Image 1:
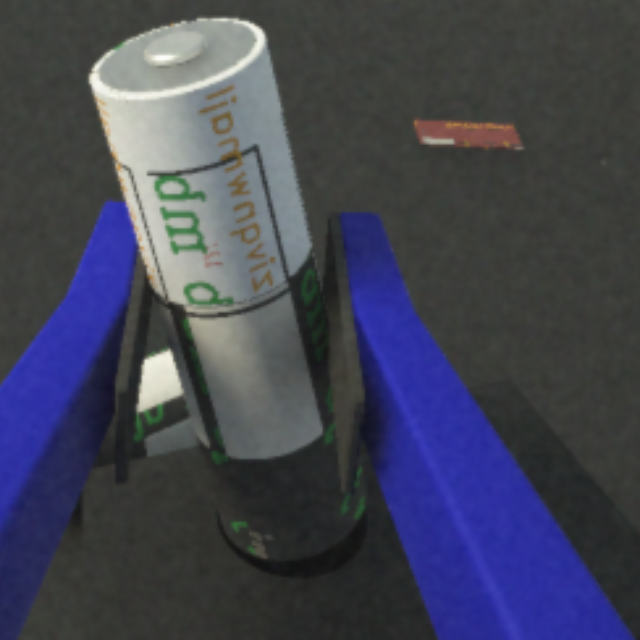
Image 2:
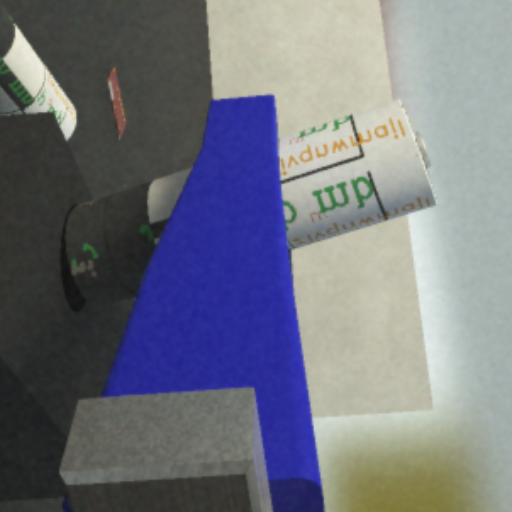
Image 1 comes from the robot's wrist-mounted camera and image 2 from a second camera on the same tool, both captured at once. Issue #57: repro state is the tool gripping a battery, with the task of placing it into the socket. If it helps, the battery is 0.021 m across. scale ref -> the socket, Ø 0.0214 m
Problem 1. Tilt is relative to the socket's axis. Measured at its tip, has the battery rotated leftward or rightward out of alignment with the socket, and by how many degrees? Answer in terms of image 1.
Rightward, 15°
